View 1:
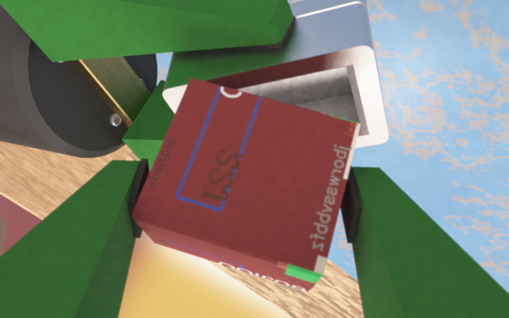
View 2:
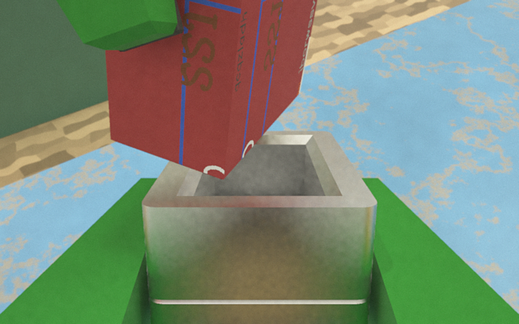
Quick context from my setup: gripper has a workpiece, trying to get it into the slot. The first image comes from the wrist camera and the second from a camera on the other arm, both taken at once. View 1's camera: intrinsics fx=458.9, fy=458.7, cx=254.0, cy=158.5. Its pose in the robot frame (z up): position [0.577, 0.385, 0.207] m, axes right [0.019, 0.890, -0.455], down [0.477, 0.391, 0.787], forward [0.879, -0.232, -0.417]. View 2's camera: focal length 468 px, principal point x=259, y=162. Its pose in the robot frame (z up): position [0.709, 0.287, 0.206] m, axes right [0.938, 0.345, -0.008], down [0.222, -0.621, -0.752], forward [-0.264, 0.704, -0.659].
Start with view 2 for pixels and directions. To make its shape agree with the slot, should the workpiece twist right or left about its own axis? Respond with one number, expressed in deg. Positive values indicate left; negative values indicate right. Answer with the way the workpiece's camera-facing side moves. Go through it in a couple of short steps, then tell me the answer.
Across its leading end, its midline runs from x=172, y=101 to x=265, y=130
Matched to the slot, that would run from x=166, y=109 to x=268, y=121
So it's rolled about 22° left
=> -22
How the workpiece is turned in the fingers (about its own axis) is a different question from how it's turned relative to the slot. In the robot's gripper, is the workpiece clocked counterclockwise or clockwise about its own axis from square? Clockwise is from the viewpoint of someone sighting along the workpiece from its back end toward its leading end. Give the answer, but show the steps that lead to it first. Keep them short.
Across its leading end, its midline runs from x=172, y=101 to x=265, y=130
Square in the fingers, that would run from x=173, y=100 to x=264, y=131
So it's rolled about 2° counterclockwise
=> counterclockwise
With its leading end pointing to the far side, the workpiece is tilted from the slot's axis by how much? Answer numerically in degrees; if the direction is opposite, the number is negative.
18
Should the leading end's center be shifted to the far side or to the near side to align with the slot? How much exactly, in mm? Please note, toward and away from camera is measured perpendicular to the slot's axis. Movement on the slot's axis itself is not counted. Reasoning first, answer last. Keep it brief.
View 2: leading end at x=217, y=115, slot at x=259, y=158
View 1: leading end at x=272, y=121, slot at x=279, y=117
Let g be the gap along the axis, d the offset away from view 2's camera, and s the offset to the right in view 2
s ≈ -8.6 mm
In view 2 it looks 9.0 mm out along the axis: 0.96 g + 0.27 d + 0.01 s = 9.0
In view 1 it looks -1.7 mm across the axis (right is positive): 0.94 d + 0.35 s = -1.7
Solving: g = 9.1 mm, d = 1.4 mm
=> 1.4 mm to the near side
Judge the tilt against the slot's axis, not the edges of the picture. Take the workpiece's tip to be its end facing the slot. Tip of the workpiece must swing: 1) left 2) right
2
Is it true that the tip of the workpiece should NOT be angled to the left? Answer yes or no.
yes
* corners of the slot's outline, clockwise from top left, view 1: x=194, y=103, x=346, y=72, x=361, y=131, x=226, y=154
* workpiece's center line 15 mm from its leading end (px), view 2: x=223, y=46
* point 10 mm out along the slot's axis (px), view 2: x=259, y=111
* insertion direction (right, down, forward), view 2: [0.00, 0.96, 0.28]
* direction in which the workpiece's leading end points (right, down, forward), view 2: [-0.12, 0.82, 0.55]
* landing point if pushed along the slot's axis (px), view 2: x=218, y=157
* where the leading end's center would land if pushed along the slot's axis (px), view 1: x=273, y=95
